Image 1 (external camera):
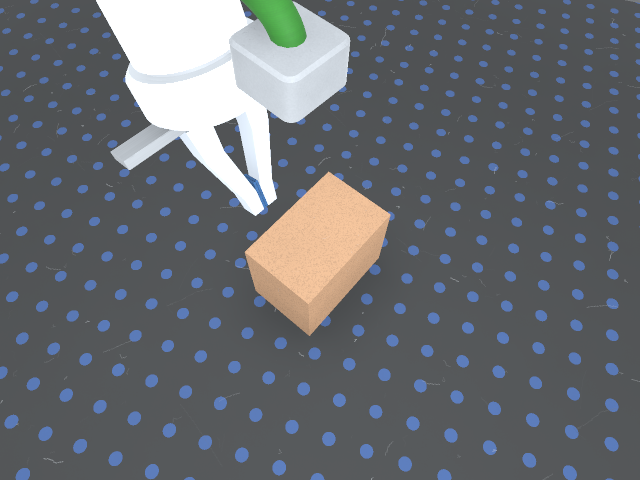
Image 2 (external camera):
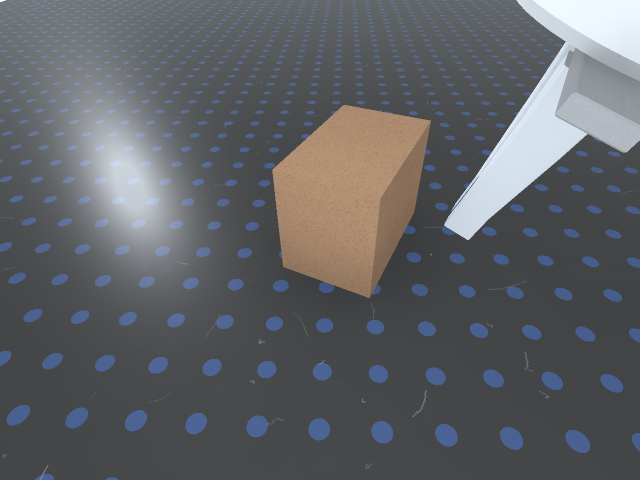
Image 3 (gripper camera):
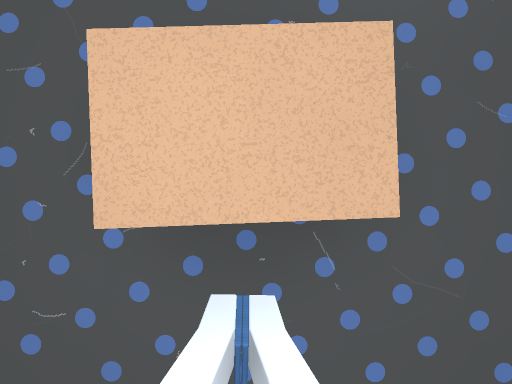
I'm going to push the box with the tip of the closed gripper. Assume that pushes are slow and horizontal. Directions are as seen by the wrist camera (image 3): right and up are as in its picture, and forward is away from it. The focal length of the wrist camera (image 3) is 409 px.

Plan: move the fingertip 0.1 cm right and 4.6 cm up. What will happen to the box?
It slides along with almost no turn.
